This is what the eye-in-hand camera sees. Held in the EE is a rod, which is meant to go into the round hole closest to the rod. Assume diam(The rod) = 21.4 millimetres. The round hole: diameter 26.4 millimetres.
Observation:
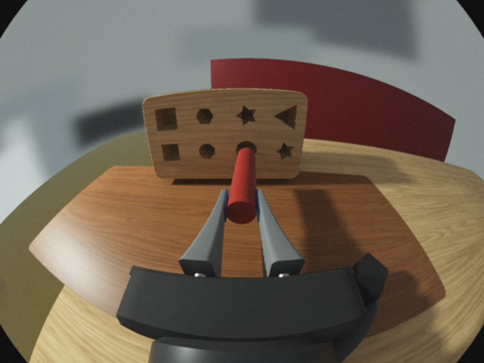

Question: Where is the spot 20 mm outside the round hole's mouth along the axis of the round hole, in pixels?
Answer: [246, 157]
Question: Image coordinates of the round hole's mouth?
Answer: [246, 151]
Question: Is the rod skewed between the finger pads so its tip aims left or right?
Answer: right
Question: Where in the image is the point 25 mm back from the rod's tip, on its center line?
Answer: [245, 165]
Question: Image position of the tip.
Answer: [246, 156]
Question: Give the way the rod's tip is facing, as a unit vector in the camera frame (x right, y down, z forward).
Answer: [0.06, -0.52, 0.85]
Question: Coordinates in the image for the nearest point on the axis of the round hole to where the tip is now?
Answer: [246, 154]
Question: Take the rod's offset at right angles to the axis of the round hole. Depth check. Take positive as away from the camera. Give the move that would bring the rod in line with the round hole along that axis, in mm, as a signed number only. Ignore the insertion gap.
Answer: -2.4
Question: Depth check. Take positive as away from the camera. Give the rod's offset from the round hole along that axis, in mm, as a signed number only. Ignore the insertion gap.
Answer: +2.4
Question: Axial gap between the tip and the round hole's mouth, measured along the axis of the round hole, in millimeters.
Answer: Unclear at this size: probably 0 to 19 mm. A closer look would settle it.
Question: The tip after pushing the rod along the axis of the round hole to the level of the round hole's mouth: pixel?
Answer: [246, 152]
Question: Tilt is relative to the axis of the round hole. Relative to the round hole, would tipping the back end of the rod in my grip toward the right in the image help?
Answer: Yes
